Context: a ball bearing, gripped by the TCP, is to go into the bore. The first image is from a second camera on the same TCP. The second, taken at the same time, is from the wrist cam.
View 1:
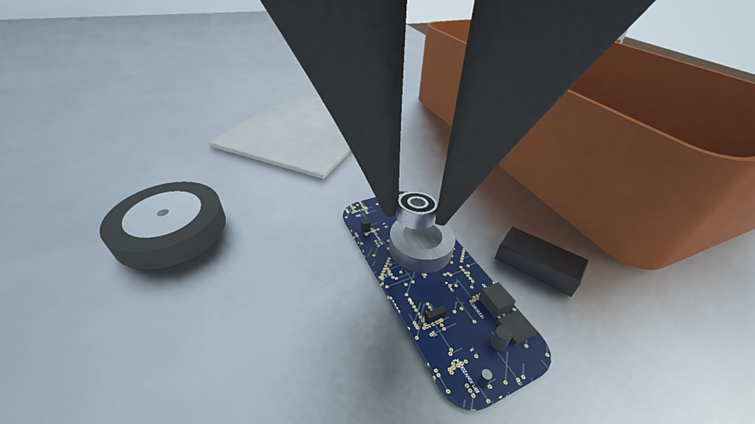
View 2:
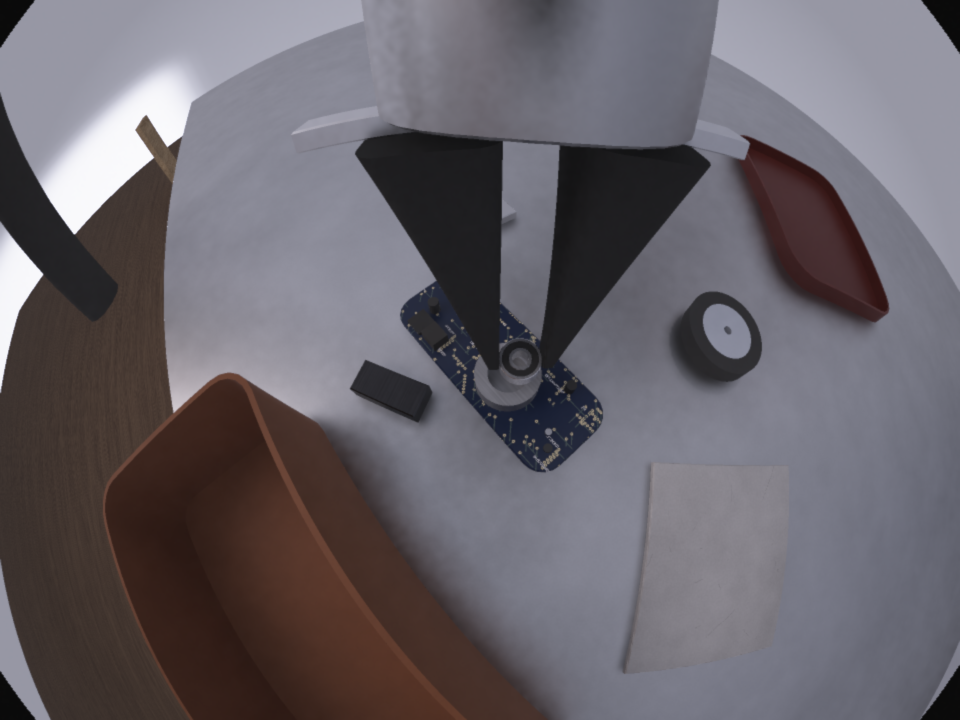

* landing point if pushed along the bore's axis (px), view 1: [413, 232]
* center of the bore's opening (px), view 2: [507, 373]
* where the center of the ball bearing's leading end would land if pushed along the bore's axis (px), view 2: [518, 373]
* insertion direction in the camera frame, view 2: [0.04, 0.41, 0.91]
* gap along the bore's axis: 0.0097 m
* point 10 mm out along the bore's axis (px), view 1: [425, 219]
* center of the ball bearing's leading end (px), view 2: [519, 364]
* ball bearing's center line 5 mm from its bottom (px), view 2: [520, 361]
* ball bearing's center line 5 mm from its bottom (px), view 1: [416, 208]
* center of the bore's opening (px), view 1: [422, 234]
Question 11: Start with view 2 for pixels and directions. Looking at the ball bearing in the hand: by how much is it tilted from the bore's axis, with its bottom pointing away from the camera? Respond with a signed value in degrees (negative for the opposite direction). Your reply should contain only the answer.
+6
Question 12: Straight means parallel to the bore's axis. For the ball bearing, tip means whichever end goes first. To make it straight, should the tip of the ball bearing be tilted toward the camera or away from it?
The tip should be tilted 6° toward the camera.
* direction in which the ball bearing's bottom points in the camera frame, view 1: [-0.07, 0.81, 0.58]
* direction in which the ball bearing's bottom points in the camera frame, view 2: [0.06, 0.31, 0.95]
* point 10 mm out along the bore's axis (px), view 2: [508, 364]
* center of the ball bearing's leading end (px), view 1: [415, 217]
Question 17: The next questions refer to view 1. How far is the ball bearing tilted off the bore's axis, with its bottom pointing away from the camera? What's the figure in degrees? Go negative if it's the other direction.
-6
